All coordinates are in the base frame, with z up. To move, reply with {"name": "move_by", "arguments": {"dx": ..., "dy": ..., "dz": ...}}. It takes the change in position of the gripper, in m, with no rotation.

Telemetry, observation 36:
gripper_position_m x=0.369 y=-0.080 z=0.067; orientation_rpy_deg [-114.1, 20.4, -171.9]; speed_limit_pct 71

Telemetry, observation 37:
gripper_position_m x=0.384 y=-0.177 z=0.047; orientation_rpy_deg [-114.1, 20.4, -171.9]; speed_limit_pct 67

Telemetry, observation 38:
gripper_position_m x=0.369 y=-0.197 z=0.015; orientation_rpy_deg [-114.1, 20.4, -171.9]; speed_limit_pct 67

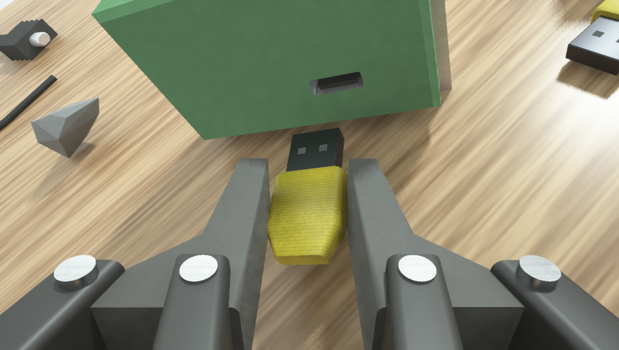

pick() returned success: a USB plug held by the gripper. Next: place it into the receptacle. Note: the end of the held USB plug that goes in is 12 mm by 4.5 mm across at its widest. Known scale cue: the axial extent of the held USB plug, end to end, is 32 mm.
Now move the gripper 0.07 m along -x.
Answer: {"name": "move_by", "arguments": {"dx": -0.070, "dy": 0.000, "dz": 0.000}}
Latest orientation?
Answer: [-114.1, 20.4, -171.9]
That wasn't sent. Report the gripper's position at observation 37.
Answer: x=0.384 y=-0.177 z=0.047
